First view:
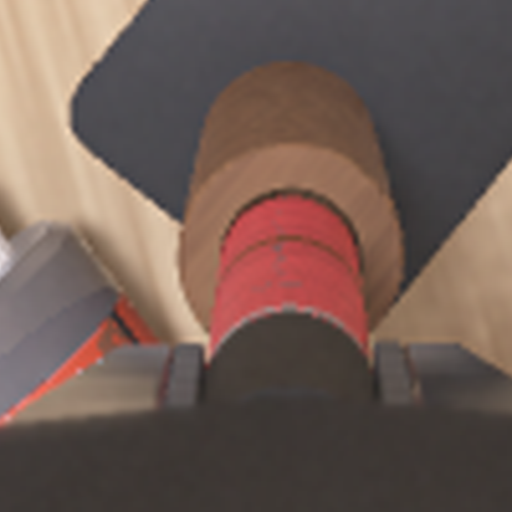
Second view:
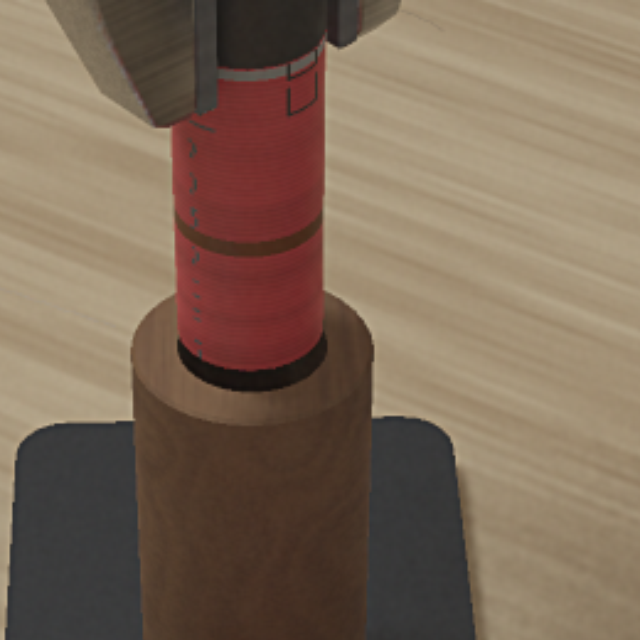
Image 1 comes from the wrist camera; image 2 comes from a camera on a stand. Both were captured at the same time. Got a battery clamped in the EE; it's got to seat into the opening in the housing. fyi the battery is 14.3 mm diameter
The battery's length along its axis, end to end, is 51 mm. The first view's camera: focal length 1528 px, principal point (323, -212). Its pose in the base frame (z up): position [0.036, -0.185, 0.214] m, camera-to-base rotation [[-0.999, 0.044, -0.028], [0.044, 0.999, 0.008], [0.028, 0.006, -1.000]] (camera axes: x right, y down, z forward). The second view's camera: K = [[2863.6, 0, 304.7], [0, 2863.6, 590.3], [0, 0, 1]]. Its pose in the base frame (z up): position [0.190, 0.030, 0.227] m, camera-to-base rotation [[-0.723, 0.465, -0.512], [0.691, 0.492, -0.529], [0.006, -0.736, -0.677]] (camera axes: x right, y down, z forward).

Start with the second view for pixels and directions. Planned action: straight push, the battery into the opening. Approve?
Yes. It's lined up and straight, so slide it straight in.
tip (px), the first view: (288, 264)
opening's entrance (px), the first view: (290, 257)
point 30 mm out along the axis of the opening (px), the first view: (293, 366)
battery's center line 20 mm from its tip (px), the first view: (288, 334)
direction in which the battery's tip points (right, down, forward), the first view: [-0.02, -0.01, 1.00]
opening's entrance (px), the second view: (252, 345)
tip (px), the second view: (250, 327)
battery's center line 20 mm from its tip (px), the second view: (248, 157)
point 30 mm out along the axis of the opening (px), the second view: (250, 85)
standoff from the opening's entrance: 2.3 mm
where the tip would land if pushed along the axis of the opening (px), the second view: (250, 346)
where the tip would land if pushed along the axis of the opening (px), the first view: (288, 257)
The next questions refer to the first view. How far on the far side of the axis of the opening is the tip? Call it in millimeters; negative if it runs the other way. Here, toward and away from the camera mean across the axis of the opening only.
0.0
